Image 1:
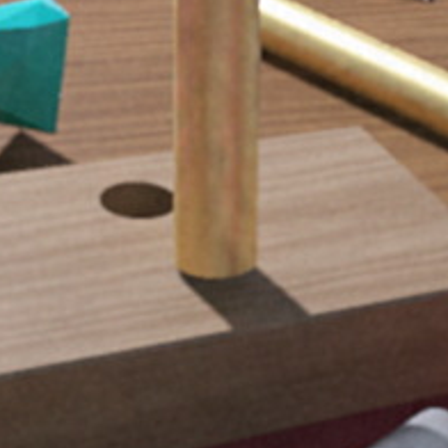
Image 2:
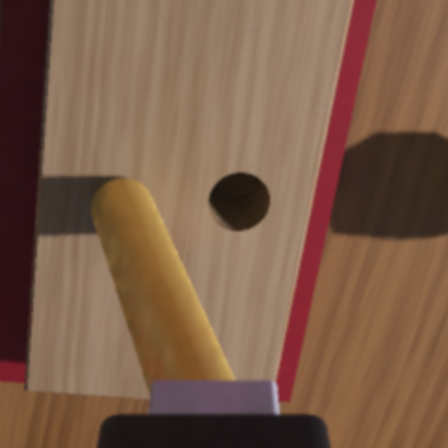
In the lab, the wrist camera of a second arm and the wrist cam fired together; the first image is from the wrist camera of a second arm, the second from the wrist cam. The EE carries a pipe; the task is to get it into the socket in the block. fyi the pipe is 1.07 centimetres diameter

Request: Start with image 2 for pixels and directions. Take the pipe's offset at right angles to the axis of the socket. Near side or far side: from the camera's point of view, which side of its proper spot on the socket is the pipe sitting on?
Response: Near side

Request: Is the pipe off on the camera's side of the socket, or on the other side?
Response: the camera's side

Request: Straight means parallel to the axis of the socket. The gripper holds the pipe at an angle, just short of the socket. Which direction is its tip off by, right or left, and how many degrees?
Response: Left, 7 degrees

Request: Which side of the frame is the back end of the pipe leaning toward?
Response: Right

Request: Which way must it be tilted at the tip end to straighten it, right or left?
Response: right

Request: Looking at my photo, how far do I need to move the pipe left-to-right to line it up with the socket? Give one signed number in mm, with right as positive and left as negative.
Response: +20 mm

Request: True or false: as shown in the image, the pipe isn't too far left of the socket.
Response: False

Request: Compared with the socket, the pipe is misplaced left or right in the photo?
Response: Left
